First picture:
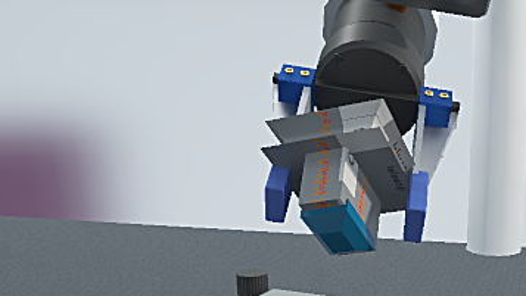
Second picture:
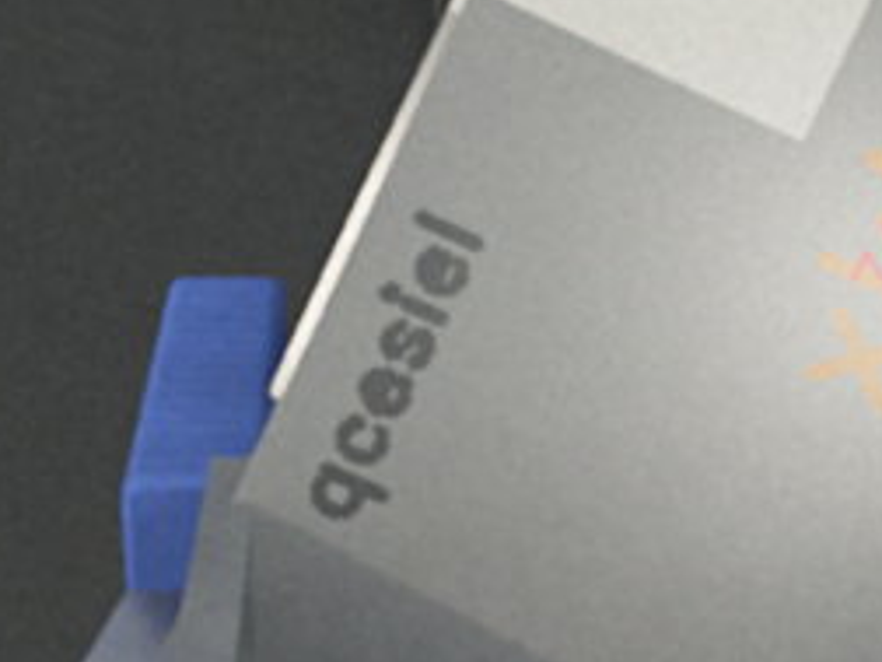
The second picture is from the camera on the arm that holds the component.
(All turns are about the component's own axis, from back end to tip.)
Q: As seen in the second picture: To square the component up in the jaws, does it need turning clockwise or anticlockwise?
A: anticlockwise
